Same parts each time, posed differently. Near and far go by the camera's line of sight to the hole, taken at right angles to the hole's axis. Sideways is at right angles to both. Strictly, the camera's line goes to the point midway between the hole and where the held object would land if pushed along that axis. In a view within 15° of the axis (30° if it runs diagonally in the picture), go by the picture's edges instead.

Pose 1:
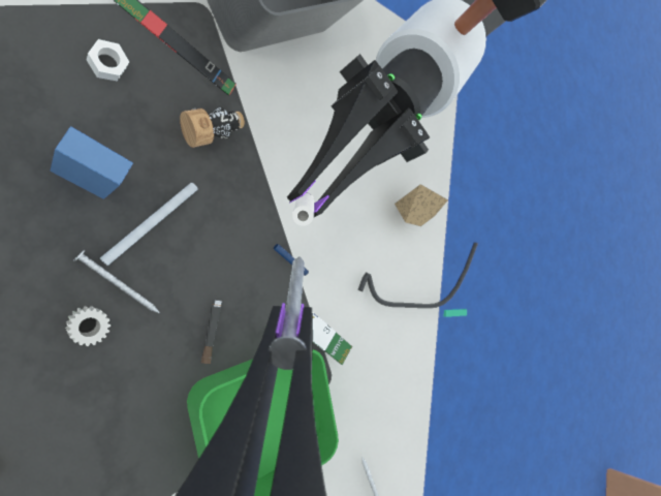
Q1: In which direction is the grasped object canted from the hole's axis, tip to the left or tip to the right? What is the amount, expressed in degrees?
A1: 0 degrees
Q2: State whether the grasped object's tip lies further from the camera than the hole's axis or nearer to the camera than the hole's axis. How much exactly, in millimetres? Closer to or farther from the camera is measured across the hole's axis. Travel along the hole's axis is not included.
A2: 11.8 mm further
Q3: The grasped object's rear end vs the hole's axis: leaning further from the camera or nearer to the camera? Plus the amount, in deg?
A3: 0 degrees
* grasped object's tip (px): (299, 256)
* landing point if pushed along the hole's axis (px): (302, 236)

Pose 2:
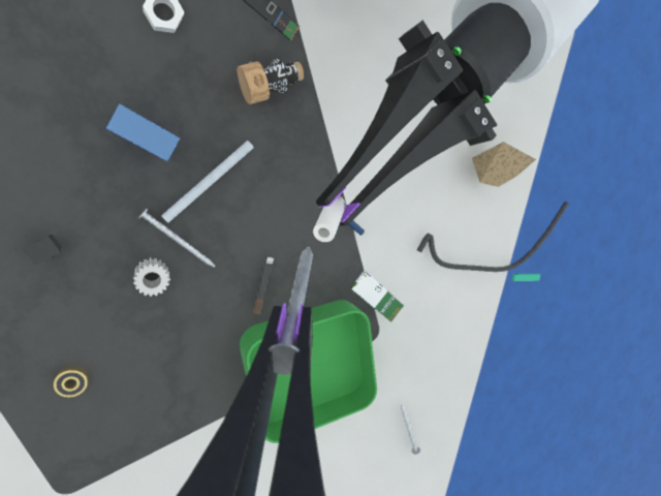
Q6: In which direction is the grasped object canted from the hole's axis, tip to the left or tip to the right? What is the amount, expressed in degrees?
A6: 6 degrees left
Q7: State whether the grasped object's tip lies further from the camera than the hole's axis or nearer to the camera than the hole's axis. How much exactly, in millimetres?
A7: 1.4 mm nearer
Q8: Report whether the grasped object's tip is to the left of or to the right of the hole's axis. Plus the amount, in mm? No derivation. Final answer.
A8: 4.2 mm left
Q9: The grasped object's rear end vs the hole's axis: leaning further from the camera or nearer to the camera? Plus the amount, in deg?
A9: 11 degrees nearer
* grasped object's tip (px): (308, 247)
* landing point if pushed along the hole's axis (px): (317, 227)

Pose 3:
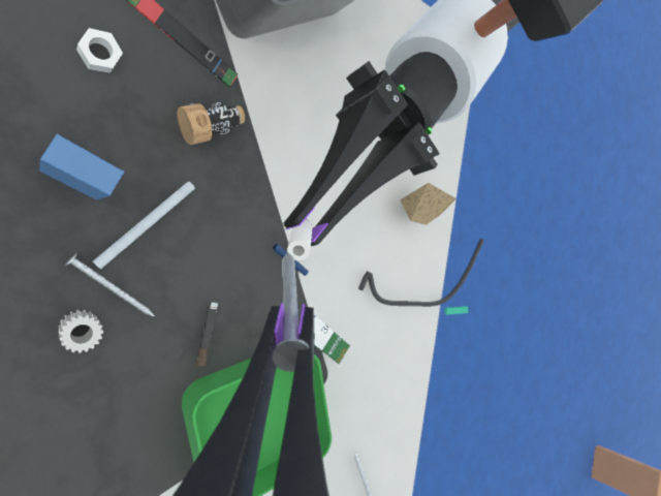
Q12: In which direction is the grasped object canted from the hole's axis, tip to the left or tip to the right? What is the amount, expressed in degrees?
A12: 6 degrees left
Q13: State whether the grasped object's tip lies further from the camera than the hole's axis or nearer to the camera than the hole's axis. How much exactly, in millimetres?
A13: 3.0 mm nearer
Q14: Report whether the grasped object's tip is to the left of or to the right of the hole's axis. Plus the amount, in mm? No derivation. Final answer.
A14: 4.9 mm left
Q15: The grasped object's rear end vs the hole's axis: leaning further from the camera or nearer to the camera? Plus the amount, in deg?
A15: 4 degrees nearer
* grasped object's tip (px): (288, 252)
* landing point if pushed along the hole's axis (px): (290, 243)

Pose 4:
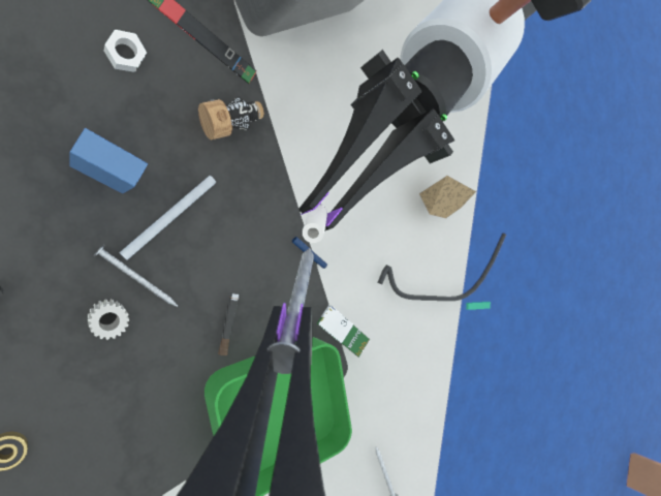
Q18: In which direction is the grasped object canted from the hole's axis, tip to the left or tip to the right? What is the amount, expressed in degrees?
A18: 0 degrees
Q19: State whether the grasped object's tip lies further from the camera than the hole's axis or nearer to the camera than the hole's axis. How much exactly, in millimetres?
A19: 0.1 mm further
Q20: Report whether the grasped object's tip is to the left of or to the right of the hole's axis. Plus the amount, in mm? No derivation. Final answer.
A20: 0.0 mm
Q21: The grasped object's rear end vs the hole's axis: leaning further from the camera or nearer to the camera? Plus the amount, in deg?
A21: 0 degrees
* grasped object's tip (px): (309, 248)
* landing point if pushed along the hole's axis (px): (313, 233)

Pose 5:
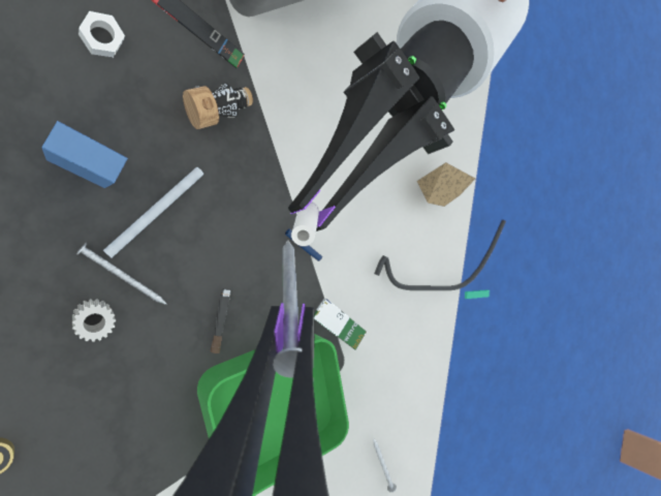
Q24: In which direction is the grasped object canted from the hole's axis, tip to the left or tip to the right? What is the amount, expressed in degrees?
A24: 9 degrees left
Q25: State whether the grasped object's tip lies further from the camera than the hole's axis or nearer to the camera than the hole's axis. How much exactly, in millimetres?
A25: 2.2 mm further
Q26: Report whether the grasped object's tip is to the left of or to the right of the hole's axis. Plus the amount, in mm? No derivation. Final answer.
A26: 6.5 mm left
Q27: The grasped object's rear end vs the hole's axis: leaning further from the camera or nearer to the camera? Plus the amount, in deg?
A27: 0 degrees
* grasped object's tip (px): (287, 241)
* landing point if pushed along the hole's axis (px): (289, 236)

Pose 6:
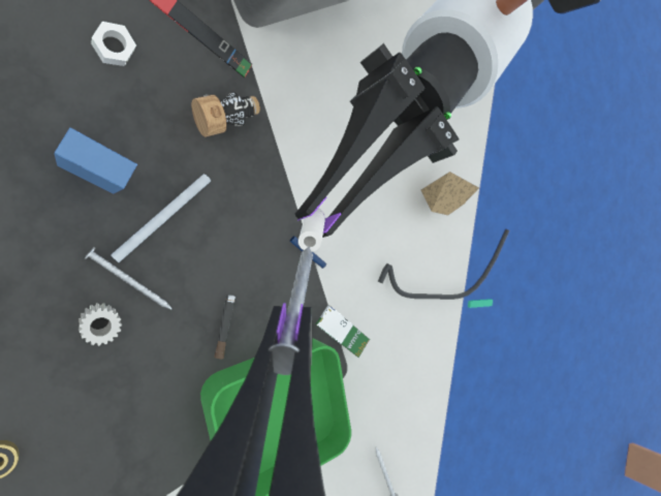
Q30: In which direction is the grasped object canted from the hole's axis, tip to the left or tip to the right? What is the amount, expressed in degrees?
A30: 0 degrees
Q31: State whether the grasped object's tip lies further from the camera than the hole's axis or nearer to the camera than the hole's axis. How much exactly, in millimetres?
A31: 0.0 mm
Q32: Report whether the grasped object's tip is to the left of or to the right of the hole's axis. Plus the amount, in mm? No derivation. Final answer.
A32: 0.0 mm
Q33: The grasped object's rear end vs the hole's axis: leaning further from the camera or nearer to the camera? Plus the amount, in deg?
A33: 0 degrees
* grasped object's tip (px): (308, 247)
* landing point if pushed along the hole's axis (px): (309, 241)

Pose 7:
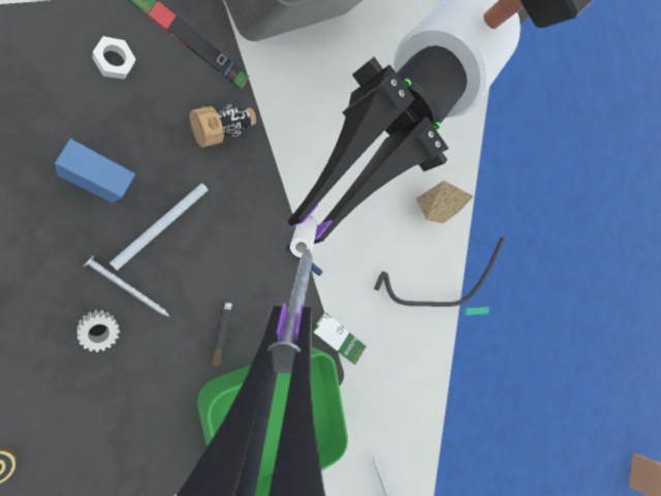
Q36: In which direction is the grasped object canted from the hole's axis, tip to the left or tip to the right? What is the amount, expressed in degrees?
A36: 0 degrees
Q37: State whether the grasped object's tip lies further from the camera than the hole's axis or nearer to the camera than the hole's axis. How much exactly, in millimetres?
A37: 4.9 mm nearer
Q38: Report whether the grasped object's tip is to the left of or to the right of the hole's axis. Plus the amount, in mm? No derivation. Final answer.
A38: 3.8 mm right
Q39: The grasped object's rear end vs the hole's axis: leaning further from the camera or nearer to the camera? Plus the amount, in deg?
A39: 0 degrees
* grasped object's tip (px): (308, 249)
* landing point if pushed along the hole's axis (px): (310, 240)

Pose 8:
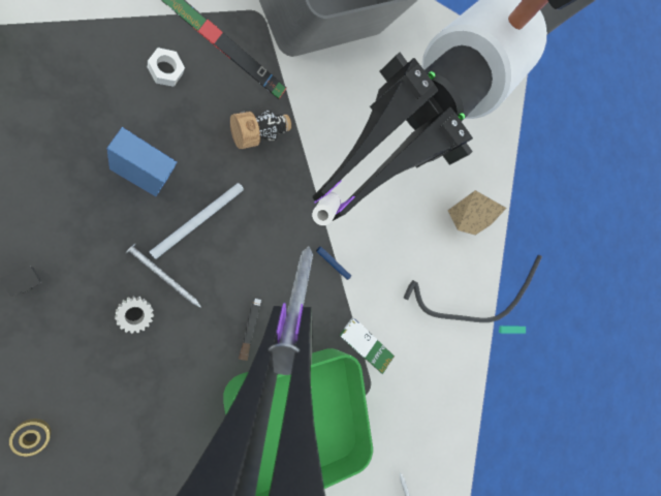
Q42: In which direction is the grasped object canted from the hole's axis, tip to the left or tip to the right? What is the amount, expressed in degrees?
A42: 8 degrees left
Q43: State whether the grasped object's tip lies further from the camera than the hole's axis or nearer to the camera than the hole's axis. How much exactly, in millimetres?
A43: 8.6 mm further
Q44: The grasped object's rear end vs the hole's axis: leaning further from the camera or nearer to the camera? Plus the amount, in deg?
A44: 3 degrees further
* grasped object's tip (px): (308, 247)
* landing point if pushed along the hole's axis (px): (318, 230)
